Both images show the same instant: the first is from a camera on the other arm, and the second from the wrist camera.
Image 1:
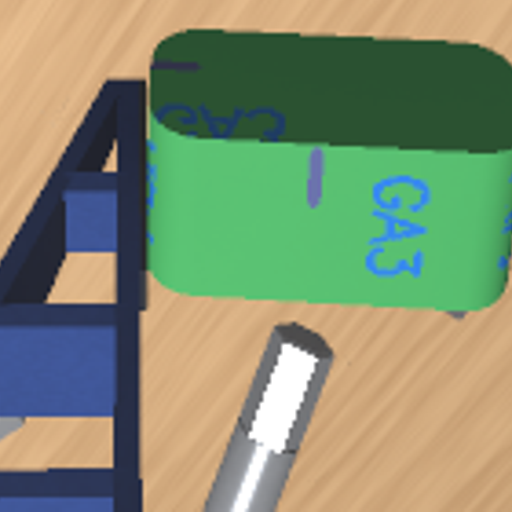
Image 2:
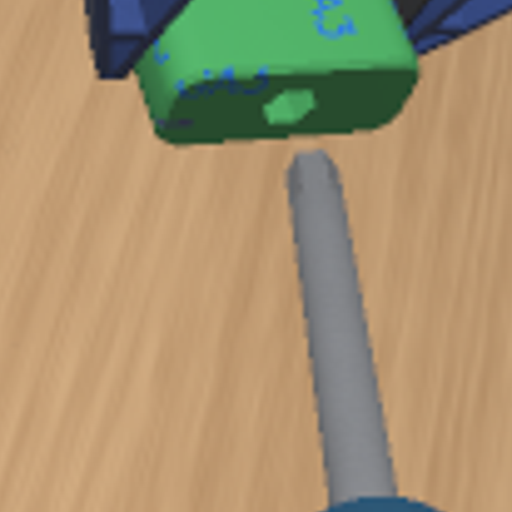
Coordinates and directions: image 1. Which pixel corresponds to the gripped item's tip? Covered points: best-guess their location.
(305, 337)
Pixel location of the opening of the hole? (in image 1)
(321, 246)
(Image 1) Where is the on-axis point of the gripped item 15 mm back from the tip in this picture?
(250, 479)
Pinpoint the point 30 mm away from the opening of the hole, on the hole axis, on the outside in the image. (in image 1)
(303, 462)
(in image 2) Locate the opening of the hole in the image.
(289, 106)
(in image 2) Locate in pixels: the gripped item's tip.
(311, 169)
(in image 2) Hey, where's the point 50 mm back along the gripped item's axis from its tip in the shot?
(349, 408)
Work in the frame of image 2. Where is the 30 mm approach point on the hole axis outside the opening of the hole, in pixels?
(365, 309)
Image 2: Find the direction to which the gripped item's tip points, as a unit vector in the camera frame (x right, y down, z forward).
[-0.03, -0.51, 0.86]
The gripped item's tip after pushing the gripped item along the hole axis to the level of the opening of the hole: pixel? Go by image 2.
(285, 100)
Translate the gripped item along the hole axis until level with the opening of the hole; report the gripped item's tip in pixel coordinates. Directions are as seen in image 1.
(312, 256)
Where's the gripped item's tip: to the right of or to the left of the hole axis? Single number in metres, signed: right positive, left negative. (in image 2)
0.000
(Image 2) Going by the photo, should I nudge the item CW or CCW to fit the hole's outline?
Nudge it 15° CW.
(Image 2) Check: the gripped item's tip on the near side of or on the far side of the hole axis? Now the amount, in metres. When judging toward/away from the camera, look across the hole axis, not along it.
Near side, 0.002 m
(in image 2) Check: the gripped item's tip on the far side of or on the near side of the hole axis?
Near side
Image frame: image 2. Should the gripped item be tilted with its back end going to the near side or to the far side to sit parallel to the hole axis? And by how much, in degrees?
Far side, 31°
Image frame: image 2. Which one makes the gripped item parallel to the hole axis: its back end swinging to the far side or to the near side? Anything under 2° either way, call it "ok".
Far side
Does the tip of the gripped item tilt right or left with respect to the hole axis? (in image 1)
Right
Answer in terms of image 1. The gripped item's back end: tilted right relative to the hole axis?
No
